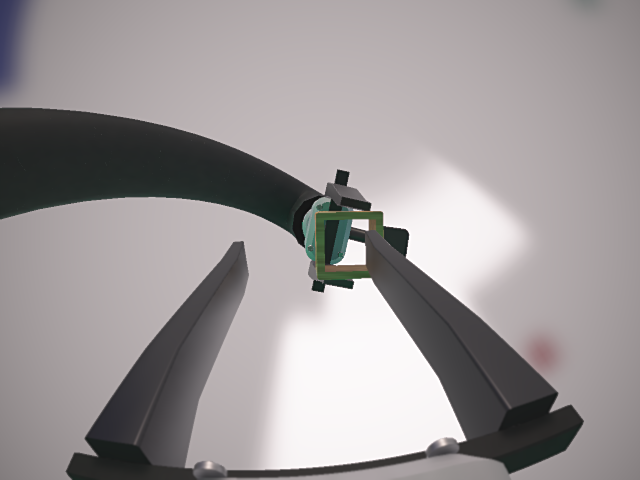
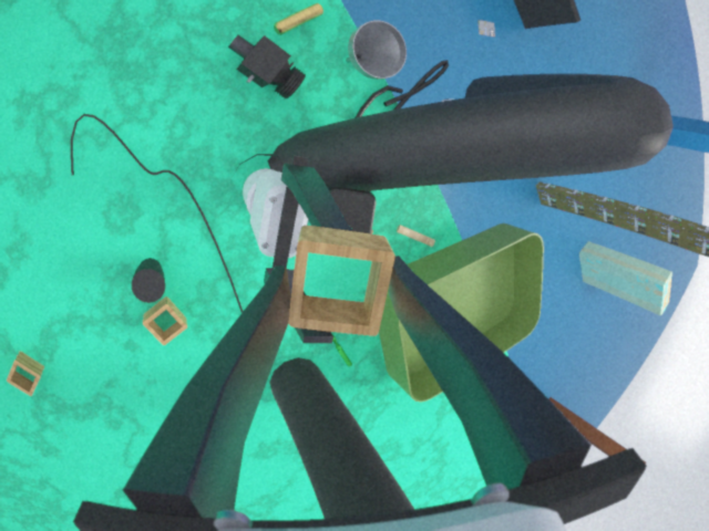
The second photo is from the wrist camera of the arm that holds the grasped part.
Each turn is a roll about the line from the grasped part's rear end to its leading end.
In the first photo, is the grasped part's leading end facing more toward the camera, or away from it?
Toward
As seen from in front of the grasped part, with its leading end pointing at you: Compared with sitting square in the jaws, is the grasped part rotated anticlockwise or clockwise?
Anticlockwise
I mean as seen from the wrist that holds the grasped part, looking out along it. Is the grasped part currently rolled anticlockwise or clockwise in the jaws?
Clockwise
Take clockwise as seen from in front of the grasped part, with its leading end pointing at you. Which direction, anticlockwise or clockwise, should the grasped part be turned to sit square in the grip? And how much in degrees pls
Clockwise, 13°
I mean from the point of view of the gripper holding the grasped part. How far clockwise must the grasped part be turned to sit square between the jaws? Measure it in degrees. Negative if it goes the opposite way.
-13
